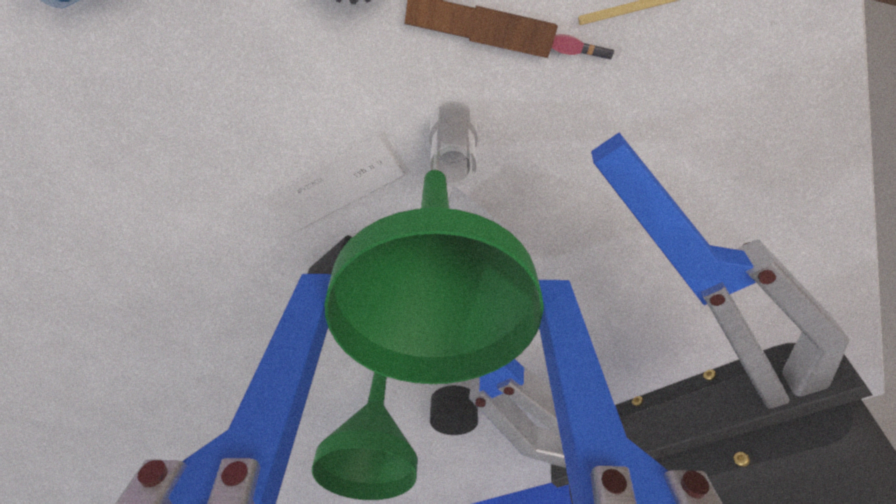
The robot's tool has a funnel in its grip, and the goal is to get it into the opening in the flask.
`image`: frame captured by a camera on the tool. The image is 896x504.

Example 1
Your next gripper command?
Move the funnel 7 mm to the right and 6 mm nearer to the camera. Then slide it straight in.

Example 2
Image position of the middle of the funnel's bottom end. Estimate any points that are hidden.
(435, 179)

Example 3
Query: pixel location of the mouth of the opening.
(453, 166)

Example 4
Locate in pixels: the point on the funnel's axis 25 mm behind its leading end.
(435, 214)

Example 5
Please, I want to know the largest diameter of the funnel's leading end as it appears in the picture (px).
22

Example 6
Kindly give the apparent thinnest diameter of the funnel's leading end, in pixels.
19

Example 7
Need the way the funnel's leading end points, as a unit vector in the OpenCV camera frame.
[-0.02, -0.62, 0.78]

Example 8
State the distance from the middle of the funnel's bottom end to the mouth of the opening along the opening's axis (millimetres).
0

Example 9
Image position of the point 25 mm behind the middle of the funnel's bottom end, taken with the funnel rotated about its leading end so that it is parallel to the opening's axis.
(432, 213)

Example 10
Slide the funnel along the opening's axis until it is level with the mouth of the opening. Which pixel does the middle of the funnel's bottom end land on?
(435, 179)
